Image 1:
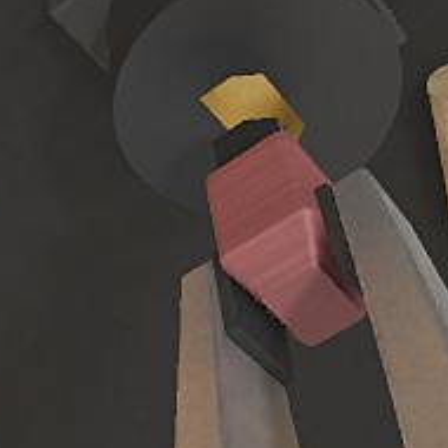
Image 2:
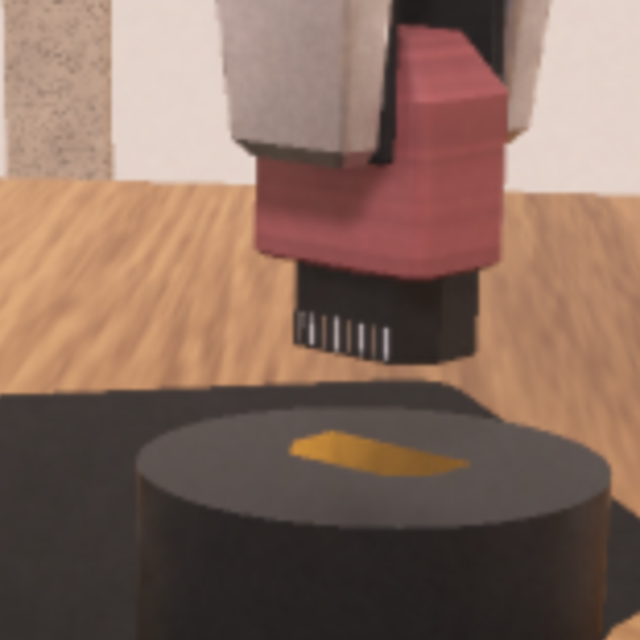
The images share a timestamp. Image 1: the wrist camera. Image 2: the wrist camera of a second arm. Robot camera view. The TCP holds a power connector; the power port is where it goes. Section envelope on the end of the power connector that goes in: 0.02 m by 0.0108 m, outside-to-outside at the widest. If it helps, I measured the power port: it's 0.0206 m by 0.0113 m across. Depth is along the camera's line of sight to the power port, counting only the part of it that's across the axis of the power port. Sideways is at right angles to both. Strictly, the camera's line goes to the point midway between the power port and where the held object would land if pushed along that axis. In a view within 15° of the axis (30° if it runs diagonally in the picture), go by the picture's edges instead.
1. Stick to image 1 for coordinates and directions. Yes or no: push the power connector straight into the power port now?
Yes. It's lined up and straight, so slide it straight in.
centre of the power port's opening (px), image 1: (258, 117)
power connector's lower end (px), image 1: (270, 159)
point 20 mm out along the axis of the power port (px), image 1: (279, 189)
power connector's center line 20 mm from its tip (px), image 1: (294, 239)
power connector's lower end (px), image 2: (373, 348)
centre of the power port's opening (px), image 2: (370, 455)
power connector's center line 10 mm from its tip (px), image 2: (376, 258)
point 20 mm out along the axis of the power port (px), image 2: (375, 277)
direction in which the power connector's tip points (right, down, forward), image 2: [-0.02, 0.94, 0.35]
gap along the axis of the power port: 12.2 mm
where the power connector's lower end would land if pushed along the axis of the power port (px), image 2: (370, 455)
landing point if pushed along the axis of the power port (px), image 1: (258, 117)
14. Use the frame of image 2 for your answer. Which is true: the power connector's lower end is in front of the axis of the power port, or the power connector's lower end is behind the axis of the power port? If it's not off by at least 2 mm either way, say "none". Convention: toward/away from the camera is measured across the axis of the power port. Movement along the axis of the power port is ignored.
none
